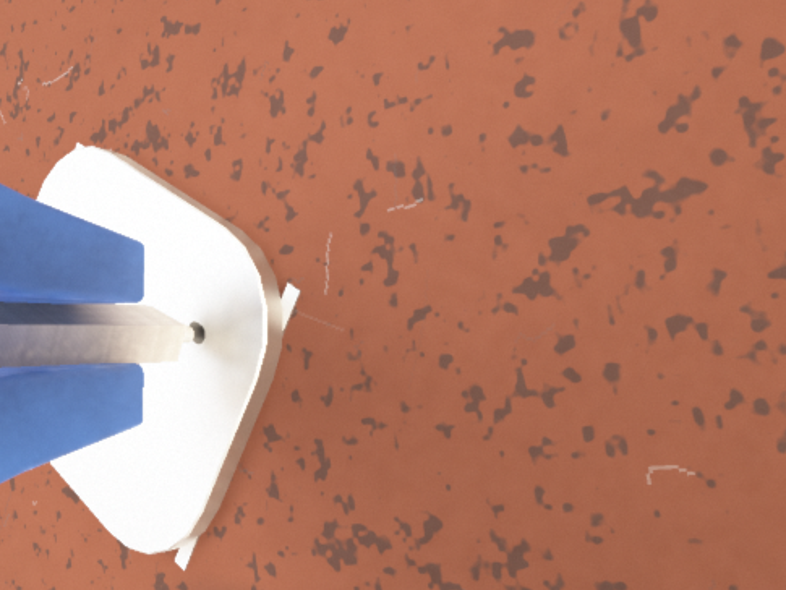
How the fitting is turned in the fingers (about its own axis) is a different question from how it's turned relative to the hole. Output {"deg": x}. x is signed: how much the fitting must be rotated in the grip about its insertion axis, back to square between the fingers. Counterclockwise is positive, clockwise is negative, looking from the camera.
{"deg": 21}
